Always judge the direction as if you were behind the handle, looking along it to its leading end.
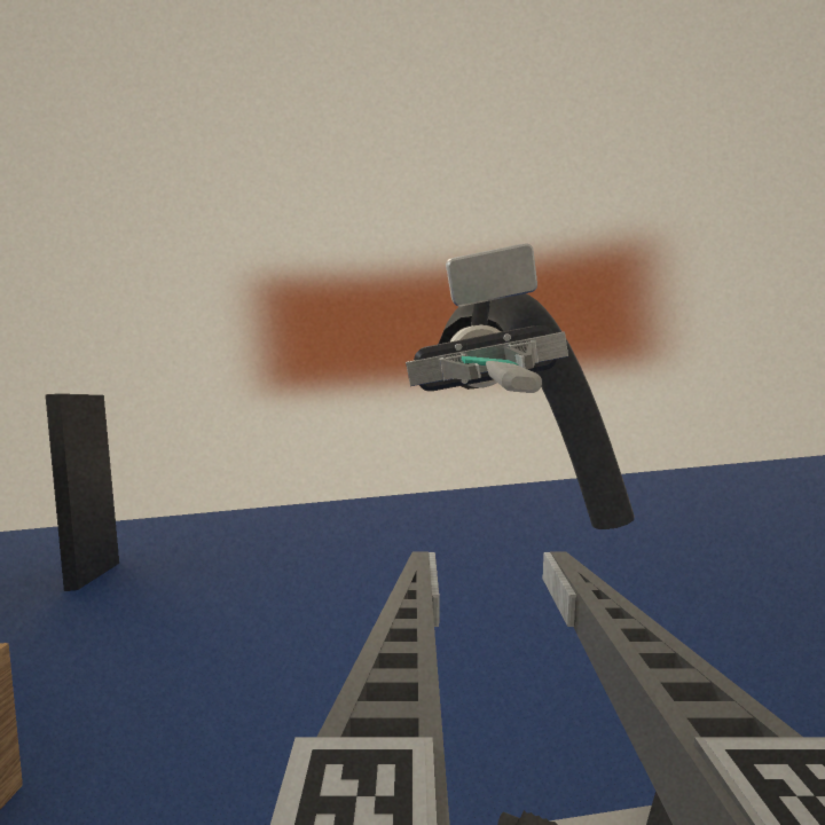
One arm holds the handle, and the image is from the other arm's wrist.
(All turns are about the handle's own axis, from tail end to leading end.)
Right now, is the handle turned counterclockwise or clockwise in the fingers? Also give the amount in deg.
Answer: Counterclockwise, 15.9°

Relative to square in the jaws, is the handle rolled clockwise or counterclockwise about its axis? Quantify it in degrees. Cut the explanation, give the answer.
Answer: Counterclockwise, 15.9°
